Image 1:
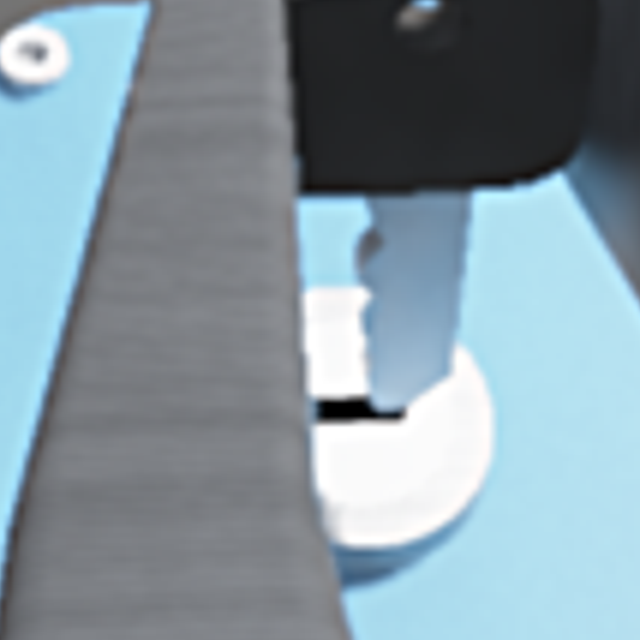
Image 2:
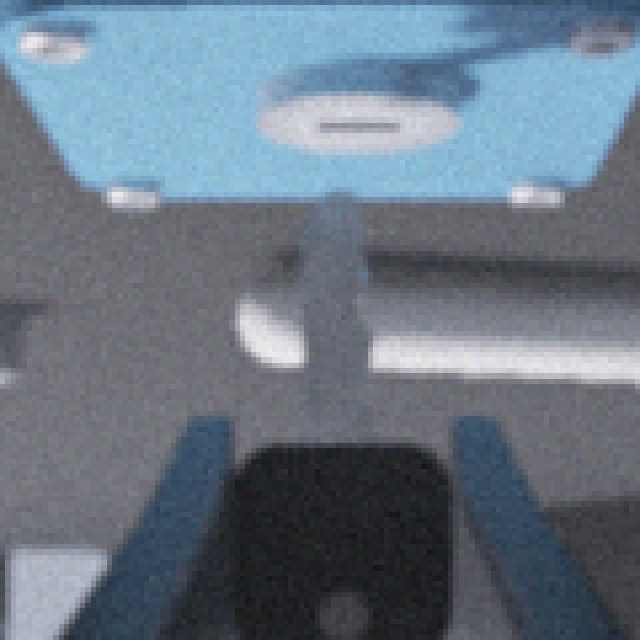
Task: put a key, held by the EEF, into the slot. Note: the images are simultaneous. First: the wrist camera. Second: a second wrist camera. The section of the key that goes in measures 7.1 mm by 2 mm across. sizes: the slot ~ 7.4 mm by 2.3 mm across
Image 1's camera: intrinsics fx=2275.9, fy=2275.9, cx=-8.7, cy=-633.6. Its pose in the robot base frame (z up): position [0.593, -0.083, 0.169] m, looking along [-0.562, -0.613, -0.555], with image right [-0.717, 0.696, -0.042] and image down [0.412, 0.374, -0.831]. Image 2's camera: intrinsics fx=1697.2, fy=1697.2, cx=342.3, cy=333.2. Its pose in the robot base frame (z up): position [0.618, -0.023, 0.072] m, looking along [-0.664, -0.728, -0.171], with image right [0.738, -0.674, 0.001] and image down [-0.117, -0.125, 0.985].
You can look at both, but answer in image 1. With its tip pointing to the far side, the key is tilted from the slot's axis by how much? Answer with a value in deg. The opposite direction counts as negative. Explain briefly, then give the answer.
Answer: Tip at [391, 393]
30 mm back along its center line: [419, 83]
If it were straight, that would be at [420, 81]
The difference has a component of 1.2 px to the near side
At about 14.42 px/mm, that's 1.2 / 14.42 = 0.1 mm
Its tail end leans asin(0.1 / 30) = 0° that way
Answer: 0
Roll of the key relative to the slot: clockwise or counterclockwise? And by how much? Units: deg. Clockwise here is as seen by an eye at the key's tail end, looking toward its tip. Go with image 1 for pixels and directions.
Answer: 1° clockwise
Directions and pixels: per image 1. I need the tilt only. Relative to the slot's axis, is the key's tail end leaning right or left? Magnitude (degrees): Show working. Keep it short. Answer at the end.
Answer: Tip at [391, 393]
30 mm back along its center line: [419, 83]
If it were straight, that would be at [420, 81]
The difference has a component of 1.5 px left
At about 18.32 px/mm, that's 1.5 / 18.32 = 0.1 mm
Its tail end leans asin(0.1 / 30) = 0° that way
Answer: 0°
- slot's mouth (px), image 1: [352, 409]
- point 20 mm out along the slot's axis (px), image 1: [367, 222]
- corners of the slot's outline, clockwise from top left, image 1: [294, 396], [404, 390], [411, 423], [299, 430]
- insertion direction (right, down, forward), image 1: [0.04, 0.83, 0.55]
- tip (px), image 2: [341, 193]
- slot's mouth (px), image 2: [358, 125]
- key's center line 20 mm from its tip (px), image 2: [342, 420]
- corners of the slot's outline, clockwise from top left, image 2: [317, 122], [399, 121], [398, 129], [317, 129]
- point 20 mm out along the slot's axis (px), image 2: [359, 344]
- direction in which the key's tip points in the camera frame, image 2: [0.00, -0.98, 0.17]
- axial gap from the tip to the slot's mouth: 7.2 mm
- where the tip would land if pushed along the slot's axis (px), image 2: [341, 114]
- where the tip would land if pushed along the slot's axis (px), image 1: [385, 457]
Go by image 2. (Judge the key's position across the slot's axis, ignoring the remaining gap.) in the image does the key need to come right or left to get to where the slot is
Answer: right
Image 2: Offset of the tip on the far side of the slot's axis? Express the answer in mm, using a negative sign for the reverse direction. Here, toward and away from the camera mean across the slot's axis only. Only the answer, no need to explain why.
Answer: -3.4
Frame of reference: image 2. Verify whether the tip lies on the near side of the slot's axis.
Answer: yes
